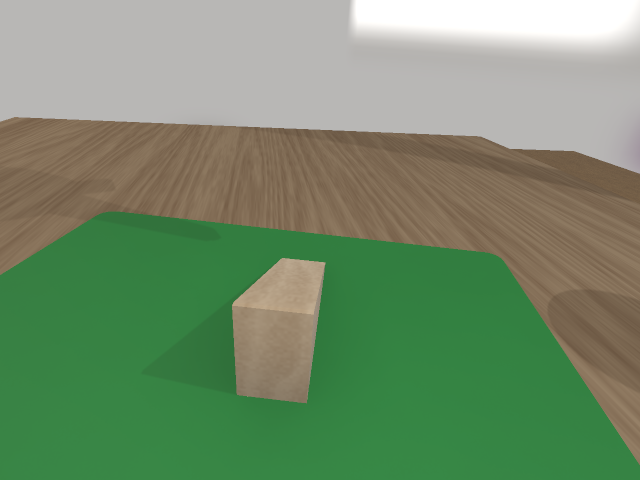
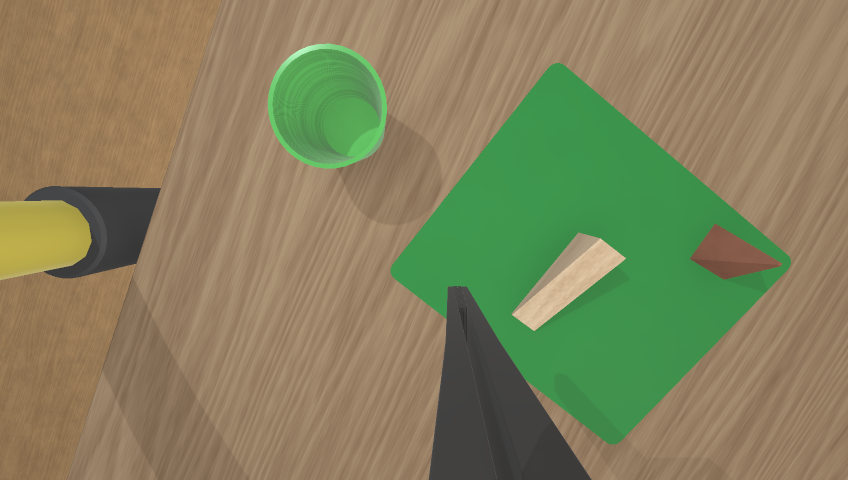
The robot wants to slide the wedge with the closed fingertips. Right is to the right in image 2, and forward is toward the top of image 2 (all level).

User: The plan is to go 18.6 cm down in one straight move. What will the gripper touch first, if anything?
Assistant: Nothing
